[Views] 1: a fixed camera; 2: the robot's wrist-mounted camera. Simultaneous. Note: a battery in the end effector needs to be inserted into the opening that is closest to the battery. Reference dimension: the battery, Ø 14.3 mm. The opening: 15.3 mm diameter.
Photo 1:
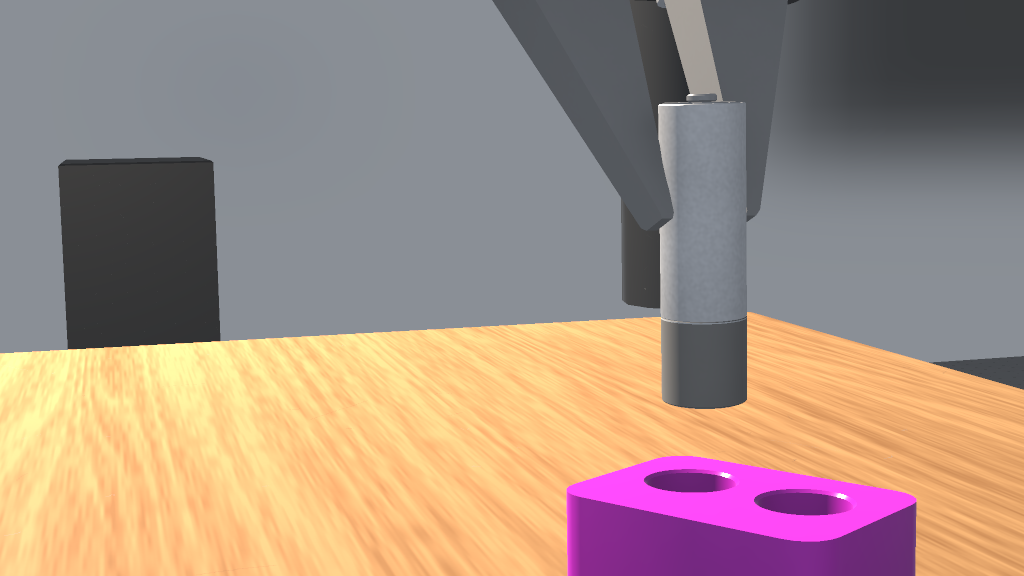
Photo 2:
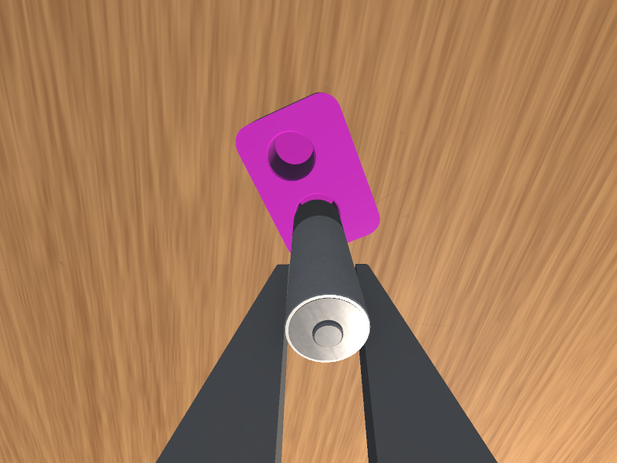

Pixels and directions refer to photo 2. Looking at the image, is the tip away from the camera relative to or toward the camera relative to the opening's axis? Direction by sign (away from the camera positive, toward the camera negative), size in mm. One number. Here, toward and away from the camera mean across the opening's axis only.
-3.5
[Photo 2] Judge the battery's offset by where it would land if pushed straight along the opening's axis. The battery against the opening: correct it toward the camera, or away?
away
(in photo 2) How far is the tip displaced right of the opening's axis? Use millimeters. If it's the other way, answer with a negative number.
-0.2
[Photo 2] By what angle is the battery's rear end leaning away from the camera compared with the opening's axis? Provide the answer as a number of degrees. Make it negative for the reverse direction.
-1
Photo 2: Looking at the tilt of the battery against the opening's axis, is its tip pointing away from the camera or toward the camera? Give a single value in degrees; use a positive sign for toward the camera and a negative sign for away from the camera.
-1
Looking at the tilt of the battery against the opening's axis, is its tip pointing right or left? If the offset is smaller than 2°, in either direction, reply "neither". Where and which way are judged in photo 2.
neither
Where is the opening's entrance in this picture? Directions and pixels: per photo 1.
(691, 480)
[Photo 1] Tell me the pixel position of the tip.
(704, 400)
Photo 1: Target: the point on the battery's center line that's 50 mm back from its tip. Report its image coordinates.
(701, 101)
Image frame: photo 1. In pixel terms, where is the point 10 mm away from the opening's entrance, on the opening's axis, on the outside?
(691, 423)
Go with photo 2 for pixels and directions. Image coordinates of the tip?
(317, 221)
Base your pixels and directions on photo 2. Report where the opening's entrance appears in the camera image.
(317, 215)
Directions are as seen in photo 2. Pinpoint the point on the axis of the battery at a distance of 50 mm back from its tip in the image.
(327, 331)
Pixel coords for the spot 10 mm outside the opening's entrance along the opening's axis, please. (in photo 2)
(318, 226)
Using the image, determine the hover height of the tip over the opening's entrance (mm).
14.5 mm
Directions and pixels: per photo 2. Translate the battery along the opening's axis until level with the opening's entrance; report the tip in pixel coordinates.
(316, 205)
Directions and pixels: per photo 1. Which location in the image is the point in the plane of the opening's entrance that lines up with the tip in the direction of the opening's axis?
(704, 484)
